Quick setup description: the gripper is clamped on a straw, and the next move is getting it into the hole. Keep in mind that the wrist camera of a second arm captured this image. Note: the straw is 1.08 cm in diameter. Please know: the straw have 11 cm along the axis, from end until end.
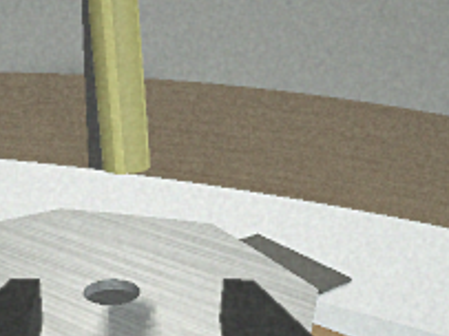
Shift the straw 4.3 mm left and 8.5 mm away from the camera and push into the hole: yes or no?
No. That move goes the wrong way. Swing the straw's top 3° right and 2° toward the camera, pivoting on its lower end. Shift the straw 4.3 mm left and 8.5 mm toward the camera. Then guide it straight in.
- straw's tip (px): (126, 167)
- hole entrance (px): (111, 291)
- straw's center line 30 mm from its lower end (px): (116, 38)
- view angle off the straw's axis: 75°
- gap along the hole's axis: 27.7 mm
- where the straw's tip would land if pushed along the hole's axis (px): (129, 275)
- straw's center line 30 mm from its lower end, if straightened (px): (123, 38)
